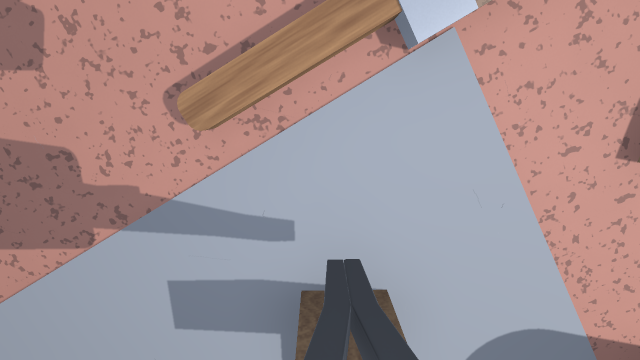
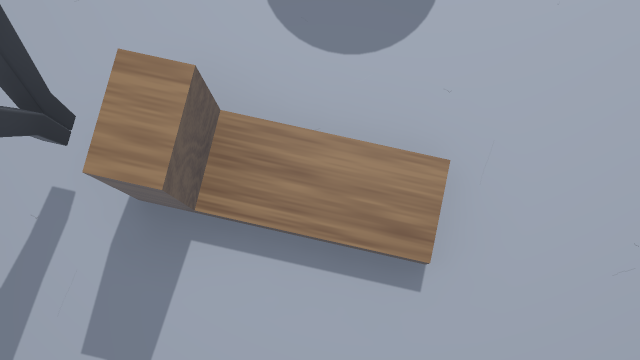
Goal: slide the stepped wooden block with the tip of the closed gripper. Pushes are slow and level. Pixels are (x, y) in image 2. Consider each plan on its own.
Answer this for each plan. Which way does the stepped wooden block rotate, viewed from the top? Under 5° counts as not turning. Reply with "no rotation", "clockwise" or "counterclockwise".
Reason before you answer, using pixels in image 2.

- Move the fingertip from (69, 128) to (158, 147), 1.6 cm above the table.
Center of mass: (231, 160)
The line of the push goes through the center of mass.
That leaves almost no lever to turn it.
Answer: no rotation

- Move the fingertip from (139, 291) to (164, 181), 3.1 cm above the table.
Center of mass: (231, 160)
Looking along the push, its line passes 2.5 cm left of the center of mass.
Pushing on the left turns it clockwise.
Answer: clockwise

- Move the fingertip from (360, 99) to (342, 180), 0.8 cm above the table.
Center of mass: (231, 160)
Looking along the push, its line passes 4.9 cm left of the center of mass.
Pushing on the left turns it clockwise.
Answer: clockwise
